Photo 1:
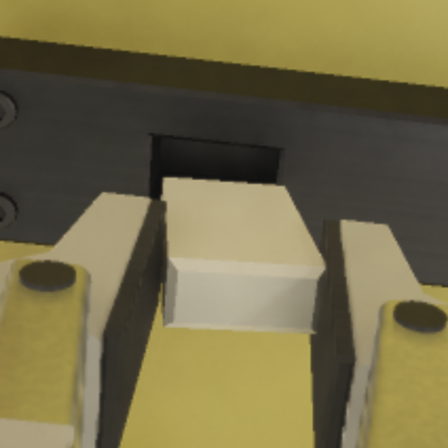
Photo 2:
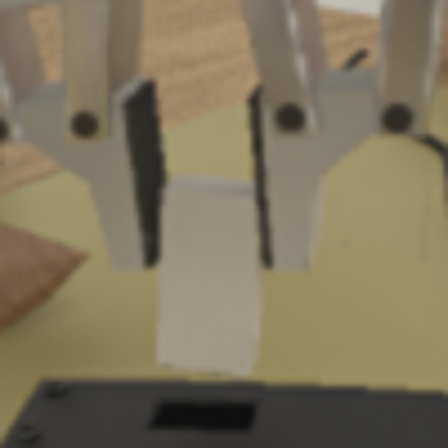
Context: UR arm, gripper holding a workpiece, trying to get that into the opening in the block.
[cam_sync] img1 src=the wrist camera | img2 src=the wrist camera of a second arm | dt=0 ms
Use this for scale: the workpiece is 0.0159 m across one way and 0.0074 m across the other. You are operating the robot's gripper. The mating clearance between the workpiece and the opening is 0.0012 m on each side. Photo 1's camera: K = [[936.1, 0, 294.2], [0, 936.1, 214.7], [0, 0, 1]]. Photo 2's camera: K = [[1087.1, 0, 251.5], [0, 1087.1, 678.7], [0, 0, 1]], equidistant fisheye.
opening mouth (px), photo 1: (213, 177)
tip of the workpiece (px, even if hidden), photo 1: (221, 206)
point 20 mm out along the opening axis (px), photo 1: (200, 235)
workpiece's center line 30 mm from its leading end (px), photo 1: (243, 289)
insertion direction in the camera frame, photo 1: [0.00, -0.39, 0.92]
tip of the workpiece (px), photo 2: (206, 367)
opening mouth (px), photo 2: (202, 413)
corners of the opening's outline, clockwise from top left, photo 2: (160, 397), (258, 400), (247, 430), (146, 427)
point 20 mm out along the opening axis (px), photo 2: (189, 314)
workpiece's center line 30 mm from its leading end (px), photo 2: (217, 200)
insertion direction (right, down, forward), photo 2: [0.08, 0.68, 0.73]
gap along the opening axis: 9.8 mm
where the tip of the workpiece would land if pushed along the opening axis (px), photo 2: (212, 414)
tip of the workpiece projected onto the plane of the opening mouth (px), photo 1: (226, 180)

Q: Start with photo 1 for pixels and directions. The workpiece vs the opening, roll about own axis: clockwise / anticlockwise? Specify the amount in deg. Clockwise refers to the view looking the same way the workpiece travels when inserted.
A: 0 deg

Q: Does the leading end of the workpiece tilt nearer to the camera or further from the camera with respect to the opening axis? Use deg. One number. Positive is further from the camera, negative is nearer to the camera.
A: 8

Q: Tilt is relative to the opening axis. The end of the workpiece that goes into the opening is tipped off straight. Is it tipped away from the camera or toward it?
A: away

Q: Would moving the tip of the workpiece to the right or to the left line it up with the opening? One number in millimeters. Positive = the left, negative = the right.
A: 1.9

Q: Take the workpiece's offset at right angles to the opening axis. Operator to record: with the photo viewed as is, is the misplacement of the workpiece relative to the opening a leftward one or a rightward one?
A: Rightward

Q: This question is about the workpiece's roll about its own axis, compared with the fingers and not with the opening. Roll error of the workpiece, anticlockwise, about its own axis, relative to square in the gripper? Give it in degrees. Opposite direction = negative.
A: 0
